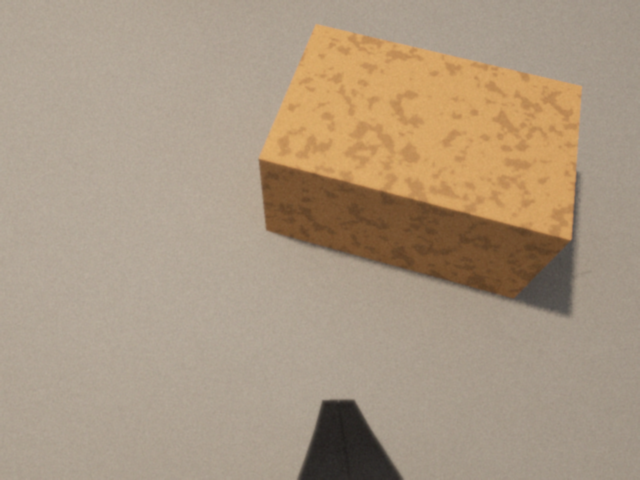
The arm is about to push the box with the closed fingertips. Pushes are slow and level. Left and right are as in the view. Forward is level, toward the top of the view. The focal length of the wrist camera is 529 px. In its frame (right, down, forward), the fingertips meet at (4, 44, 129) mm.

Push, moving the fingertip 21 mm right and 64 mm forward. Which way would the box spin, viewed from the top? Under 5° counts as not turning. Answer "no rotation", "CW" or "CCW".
no rotation

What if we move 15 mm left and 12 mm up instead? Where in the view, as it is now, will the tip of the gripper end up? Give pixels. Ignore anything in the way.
(272, 410)
